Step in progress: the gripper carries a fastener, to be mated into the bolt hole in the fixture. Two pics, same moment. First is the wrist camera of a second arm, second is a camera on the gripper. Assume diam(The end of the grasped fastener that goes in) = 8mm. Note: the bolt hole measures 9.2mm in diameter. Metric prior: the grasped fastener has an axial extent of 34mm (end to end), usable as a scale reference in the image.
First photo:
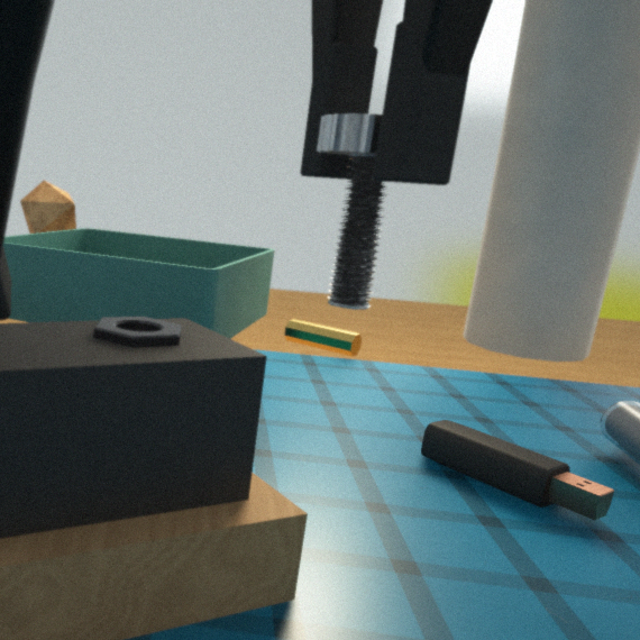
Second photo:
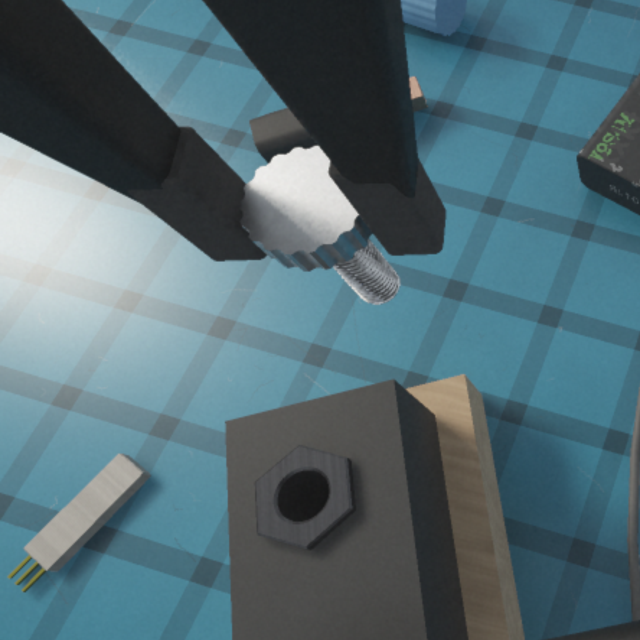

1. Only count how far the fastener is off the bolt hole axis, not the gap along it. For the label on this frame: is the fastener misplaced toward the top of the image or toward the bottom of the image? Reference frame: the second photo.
Top
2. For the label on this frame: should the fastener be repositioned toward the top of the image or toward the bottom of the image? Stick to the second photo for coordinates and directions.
Bottom
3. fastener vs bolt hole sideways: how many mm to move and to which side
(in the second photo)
10 mm, left
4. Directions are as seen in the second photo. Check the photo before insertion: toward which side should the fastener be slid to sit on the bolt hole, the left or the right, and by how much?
The left, 10 mm
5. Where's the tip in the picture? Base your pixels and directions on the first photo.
(348, 305)
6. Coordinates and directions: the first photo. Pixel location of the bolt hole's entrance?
(138, 325)
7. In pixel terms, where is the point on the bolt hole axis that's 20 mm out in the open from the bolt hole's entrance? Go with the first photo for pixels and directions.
(146, 224)
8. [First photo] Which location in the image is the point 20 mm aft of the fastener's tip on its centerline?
(364, 198)
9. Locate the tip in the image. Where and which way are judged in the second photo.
(380, 286)
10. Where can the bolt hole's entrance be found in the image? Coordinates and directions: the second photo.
(302, 495)
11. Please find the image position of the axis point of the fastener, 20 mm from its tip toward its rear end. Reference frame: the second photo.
(339, 239)
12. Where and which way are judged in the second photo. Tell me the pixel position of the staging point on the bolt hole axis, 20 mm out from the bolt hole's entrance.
(246, 477)
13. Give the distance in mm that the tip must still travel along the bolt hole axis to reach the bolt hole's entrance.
8 mm
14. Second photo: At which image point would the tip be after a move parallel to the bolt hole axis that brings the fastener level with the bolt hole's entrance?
(393, 302)
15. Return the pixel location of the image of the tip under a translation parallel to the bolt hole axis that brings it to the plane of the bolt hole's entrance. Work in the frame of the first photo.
(342, 345)
